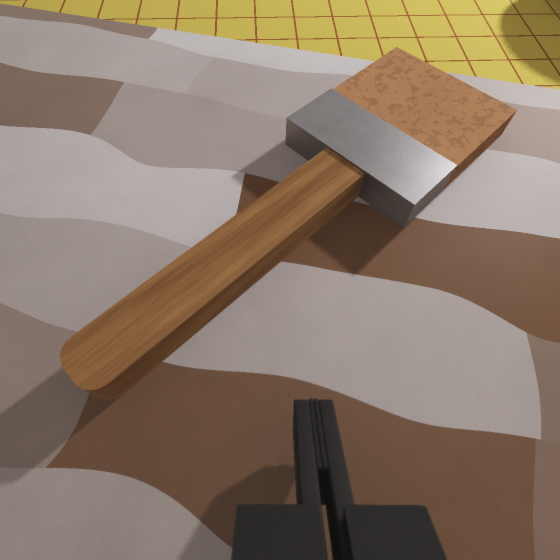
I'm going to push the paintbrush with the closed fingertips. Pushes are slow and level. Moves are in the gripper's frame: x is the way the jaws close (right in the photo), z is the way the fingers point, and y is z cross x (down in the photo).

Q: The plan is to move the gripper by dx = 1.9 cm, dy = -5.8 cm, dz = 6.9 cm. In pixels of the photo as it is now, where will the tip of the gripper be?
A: (355, 162)

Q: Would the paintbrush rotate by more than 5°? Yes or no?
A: No

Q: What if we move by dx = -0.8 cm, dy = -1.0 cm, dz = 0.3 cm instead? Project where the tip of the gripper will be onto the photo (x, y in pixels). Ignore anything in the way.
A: (283, 374)
